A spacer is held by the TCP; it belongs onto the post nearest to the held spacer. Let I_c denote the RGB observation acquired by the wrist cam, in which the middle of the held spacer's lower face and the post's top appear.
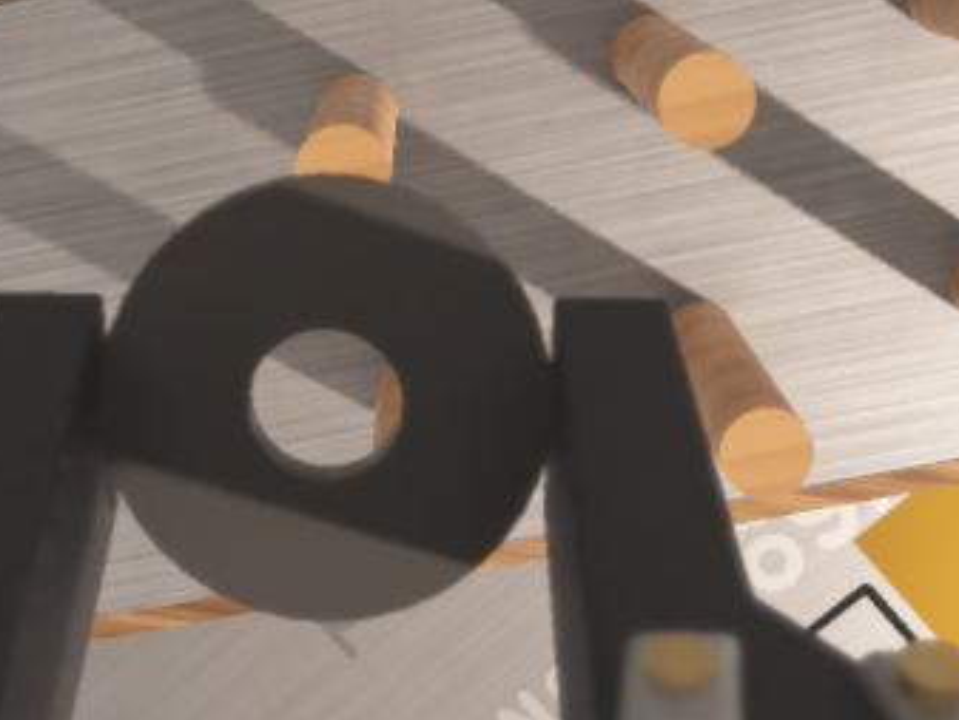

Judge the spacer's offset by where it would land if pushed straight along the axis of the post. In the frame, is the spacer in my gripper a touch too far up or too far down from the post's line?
down
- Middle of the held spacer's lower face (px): [327, 393]
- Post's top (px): [342, 172]
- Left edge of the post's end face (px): [294, 172]
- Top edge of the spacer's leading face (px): [327, 172]
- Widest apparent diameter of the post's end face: 96 px
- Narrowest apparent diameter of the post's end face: 94 px
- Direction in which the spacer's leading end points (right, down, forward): [0.04, -0.19, 0.98]
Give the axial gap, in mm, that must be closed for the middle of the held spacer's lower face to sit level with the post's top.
Hard to tell when looking along the axis: about 55 to 80 mm. A look from the side would settle it.
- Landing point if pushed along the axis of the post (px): [354, 241]
